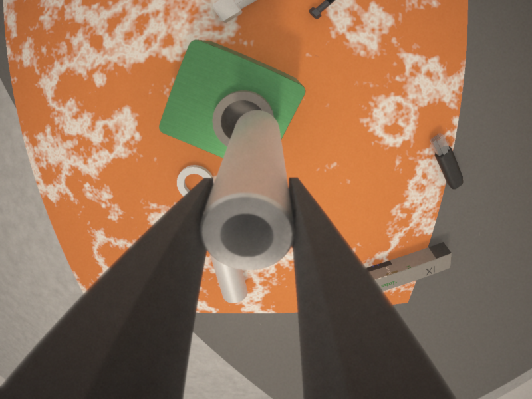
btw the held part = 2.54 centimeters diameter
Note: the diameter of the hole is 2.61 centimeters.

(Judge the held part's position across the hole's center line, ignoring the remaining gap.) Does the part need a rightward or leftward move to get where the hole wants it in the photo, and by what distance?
Leftward, 8.3 mm
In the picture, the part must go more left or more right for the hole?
More left
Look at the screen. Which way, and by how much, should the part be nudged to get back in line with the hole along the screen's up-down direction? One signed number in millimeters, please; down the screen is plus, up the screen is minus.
-4.0 mm
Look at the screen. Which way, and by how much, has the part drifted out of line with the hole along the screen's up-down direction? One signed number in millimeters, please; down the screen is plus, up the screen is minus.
+4.0 mm
